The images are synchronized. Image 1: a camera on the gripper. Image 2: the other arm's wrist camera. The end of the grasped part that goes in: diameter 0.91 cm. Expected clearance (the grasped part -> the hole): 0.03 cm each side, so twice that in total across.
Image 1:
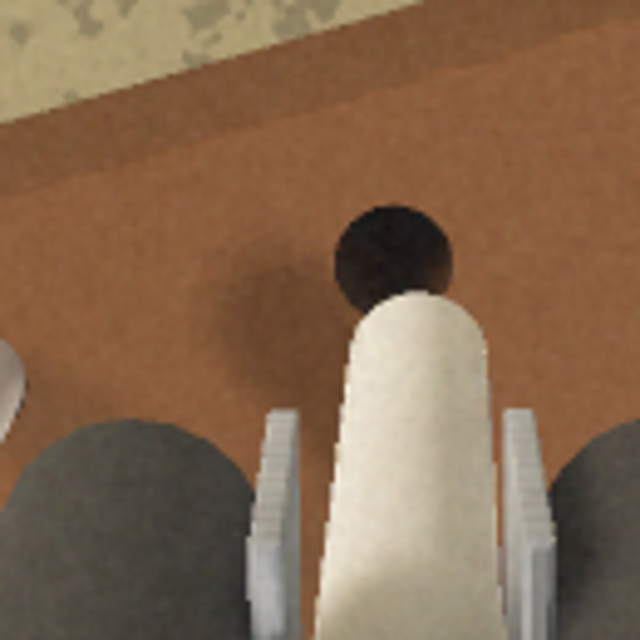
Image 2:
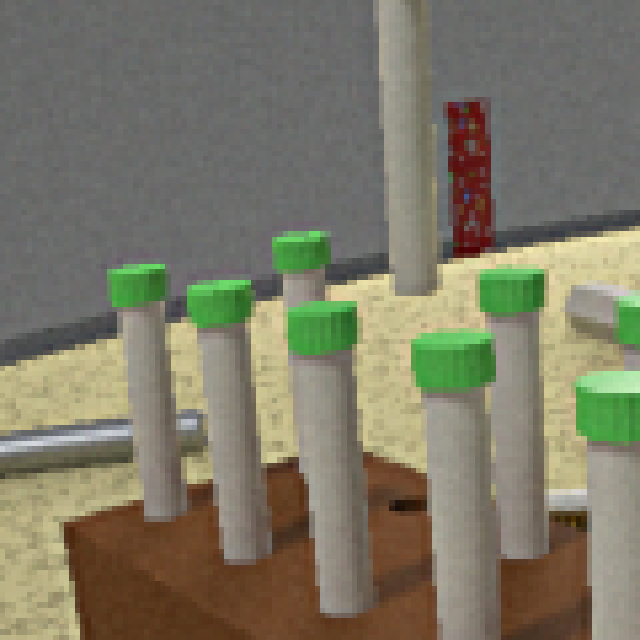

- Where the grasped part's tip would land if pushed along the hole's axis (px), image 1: (414, 224)
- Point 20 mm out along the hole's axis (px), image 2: (405, 404)

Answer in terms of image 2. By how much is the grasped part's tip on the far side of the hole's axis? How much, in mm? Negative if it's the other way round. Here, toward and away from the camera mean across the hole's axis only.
-0.7
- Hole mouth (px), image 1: (393, 263)
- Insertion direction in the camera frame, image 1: [0.00, -0.27, 0.96]
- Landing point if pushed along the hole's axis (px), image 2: (431, 504)
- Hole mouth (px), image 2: (413, 505)
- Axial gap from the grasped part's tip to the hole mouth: 41.5 mm

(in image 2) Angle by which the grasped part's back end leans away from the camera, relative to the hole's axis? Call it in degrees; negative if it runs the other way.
1
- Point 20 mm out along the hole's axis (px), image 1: (393, 324)
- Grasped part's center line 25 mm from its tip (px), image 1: (414, 462)
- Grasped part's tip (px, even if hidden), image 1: (418, 356)
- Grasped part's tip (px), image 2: (417, 292)

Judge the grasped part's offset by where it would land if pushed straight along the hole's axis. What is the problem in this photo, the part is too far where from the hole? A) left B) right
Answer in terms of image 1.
B

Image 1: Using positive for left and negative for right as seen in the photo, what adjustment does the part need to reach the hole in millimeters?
+1.6 mm
